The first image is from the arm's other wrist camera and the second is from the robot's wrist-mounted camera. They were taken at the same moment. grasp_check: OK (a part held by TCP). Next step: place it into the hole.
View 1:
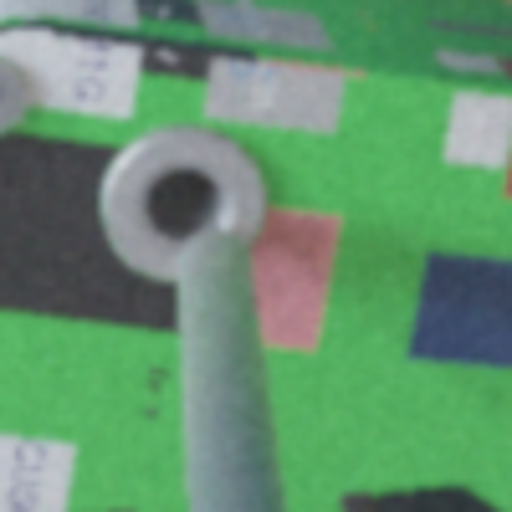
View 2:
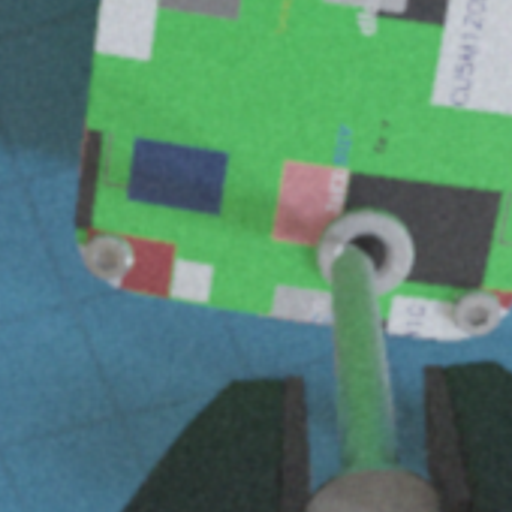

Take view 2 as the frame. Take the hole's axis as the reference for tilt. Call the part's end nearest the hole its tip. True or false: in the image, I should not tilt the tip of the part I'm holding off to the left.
True
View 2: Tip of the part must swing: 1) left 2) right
2
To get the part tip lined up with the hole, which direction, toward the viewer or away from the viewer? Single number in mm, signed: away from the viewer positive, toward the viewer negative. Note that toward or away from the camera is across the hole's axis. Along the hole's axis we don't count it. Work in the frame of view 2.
+2
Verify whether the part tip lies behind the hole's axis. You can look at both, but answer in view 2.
no
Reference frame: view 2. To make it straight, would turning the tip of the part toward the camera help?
Yes
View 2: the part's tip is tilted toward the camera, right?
no
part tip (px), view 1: [211, 227]
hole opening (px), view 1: [185, 208]
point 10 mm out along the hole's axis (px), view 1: [192, 248]
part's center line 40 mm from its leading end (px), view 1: [231, 445]
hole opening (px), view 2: [364, 257]
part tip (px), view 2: [349, 246]
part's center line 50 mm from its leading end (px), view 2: [366, 428]
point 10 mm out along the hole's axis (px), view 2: [365, 288]
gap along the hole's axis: 0 mm
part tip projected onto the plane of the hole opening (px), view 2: [349, 246]
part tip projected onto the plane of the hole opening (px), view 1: [210, 226]
